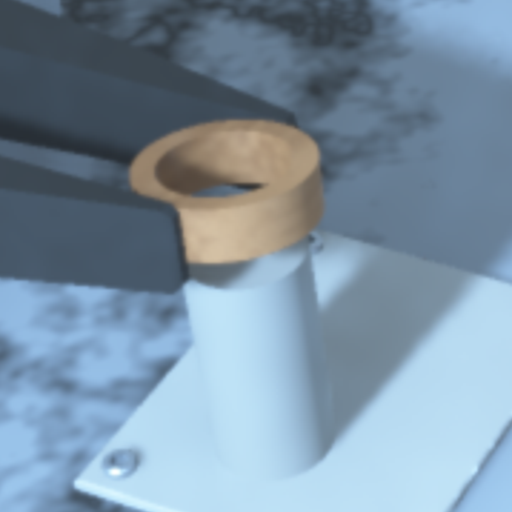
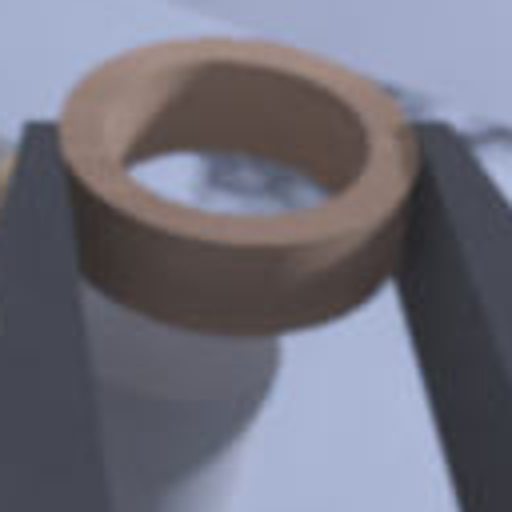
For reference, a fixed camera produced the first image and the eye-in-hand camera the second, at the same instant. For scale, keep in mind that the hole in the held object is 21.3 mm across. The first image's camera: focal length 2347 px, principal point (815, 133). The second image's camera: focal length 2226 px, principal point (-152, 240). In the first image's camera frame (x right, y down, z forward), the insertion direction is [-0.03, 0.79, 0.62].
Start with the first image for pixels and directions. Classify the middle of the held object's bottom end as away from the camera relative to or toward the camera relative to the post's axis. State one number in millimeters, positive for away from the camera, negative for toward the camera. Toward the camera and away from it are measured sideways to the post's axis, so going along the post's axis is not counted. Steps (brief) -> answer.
The first image: lower end at (232, 216), post at (244, 247)
The second image: lower end at (224, 227), post at (162, 327)
Let g be the gap along the axis, d the offset away from the first image's camera, and s the offset to the right in the first image
s ≈ -1.0 mm
In the first image it looks 5.0 mm out along the axis: 0.77 g + 0.64 d = 5.0
In the second image it looks 9.3 mm out along the axis: 0.84 g - 0.45 d + 0.3 s = 9.3
Solving: g = 9.5 mm, d = -3.6 mm
Final answer: -3.6
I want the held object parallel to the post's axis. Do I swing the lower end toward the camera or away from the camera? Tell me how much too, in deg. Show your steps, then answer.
If it were straight, the held object would be seen about 51° from end-on
It's seen about 61° from end-on
Its top leans 61 - 51 = 10° away from the camera, so its lower end points toward the camera
Final answer: 10° away
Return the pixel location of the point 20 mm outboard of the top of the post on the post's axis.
(228, 149)
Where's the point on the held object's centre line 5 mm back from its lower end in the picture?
(228, 188)
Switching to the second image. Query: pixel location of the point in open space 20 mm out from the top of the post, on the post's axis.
(216, 123)
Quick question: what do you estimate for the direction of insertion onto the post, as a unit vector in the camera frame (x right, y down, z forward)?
[-0.14, 0.83, 0.53]
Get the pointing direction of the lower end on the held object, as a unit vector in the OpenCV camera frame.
[0.00, 0.79, 0.62]
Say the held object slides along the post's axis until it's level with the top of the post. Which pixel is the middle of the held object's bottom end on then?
(198, 321)
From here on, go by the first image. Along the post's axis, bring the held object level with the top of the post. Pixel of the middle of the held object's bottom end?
(240, 262)
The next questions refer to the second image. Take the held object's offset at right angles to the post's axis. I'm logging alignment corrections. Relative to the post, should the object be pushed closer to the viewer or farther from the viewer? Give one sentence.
It should be pushed closer to the viewer.
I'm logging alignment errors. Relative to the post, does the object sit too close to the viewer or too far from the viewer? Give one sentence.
It sits too far from the viewer.
